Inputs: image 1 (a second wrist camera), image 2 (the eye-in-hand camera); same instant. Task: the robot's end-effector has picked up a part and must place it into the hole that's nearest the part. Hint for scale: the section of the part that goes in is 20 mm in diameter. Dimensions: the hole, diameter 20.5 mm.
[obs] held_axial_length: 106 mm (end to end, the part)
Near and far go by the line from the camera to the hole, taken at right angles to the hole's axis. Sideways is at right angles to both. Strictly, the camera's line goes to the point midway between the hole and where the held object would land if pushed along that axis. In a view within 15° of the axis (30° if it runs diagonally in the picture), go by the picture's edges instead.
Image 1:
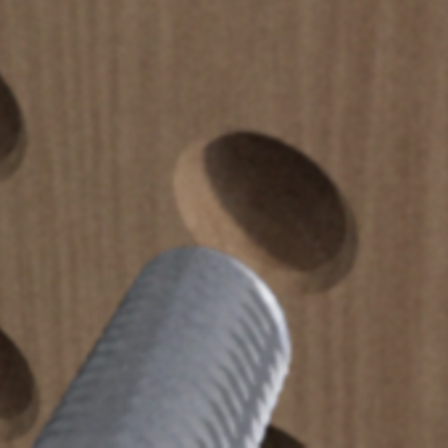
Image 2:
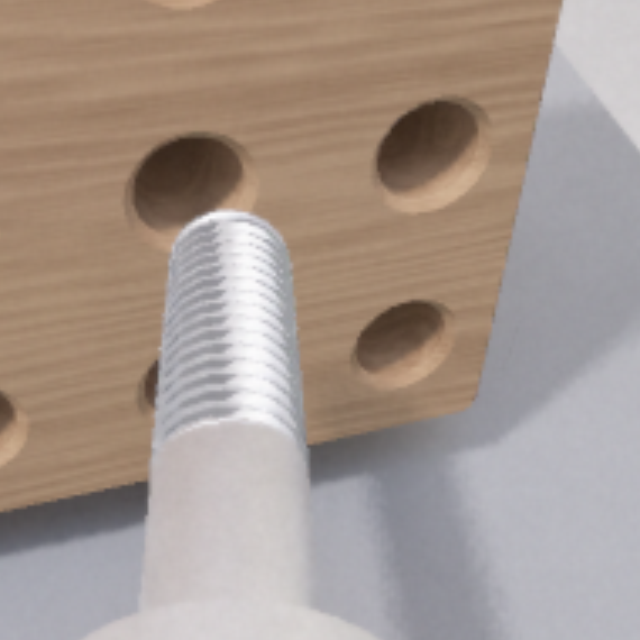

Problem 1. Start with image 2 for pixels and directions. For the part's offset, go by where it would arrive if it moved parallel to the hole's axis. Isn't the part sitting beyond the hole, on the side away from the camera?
Yes

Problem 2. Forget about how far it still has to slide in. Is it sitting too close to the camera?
No

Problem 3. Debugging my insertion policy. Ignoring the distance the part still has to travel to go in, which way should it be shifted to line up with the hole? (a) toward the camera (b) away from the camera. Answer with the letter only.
a

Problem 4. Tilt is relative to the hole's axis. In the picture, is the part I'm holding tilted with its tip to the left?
No

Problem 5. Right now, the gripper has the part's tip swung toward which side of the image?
Right

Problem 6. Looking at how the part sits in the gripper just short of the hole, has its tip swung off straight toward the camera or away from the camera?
Its tip has swung 11° away from the camera.
